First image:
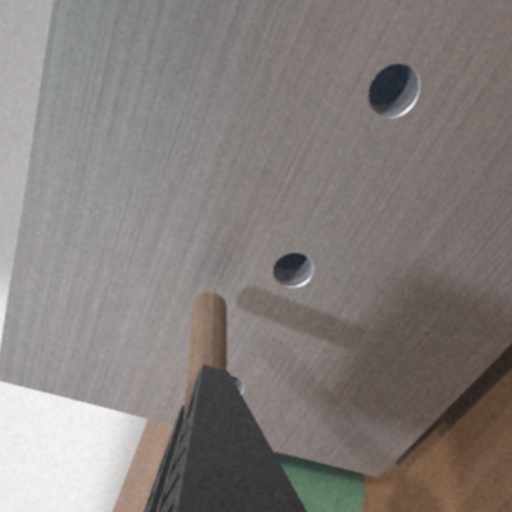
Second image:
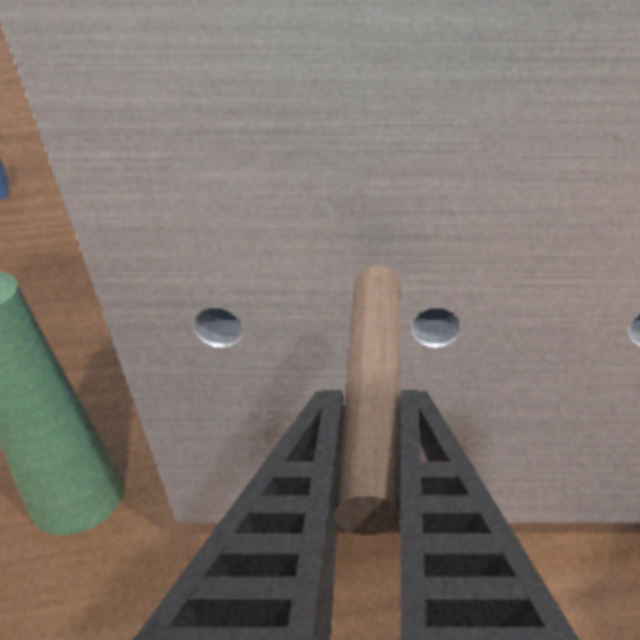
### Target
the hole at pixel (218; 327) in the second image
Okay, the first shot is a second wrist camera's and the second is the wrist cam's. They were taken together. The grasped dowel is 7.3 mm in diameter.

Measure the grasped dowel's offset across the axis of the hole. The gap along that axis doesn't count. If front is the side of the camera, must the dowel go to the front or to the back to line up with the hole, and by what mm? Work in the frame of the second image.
To the back, 22.5 mm.

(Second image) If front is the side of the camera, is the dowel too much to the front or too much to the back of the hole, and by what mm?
Too much to the front, 22.5 mm.

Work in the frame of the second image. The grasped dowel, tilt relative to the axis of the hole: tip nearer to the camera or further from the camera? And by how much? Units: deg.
0°

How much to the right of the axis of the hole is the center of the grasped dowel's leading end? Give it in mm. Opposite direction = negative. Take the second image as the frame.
24.7

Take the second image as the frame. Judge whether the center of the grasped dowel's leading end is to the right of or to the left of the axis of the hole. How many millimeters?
24.7 mm right

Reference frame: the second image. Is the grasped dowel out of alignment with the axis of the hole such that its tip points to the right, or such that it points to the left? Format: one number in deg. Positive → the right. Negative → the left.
0

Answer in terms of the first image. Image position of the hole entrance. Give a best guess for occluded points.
[227, 388]

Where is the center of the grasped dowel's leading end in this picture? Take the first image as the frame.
[209, 306]

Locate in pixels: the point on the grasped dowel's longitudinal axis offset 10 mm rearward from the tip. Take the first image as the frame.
[208, 336]

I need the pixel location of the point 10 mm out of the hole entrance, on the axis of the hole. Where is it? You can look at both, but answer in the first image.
[227, 416]

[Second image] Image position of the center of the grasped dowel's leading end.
[377, 285]

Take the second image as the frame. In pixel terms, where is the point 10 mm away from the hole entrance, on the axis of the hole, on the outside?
[206, 365]

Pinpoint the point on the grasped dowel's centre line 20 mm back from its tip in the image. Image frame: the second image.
[373, 372]

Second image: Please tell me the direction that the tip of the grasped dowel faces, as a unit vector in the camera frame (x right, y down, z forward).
[0.00, -0.66, 0.75]

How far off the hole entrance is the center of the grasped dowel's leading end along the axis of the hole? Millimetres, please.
8.6 mm

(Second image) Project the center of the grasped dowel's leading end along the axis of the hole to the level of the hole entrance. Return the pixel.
[378, 254]

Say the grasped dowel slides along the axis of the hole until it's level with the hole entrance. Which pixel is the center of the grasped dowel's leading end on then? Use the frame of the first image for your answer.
[210, 283]

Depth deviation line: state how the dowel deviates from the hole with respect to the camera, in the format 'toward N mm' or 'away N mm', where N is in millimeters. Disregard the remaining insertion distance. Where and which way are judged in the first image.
toward 33.1 mm

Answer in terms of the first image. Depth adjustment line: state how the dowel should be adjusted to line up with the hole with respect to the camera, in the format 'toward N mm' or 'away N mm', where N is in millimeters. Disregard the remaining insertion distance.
away 33.1 mm
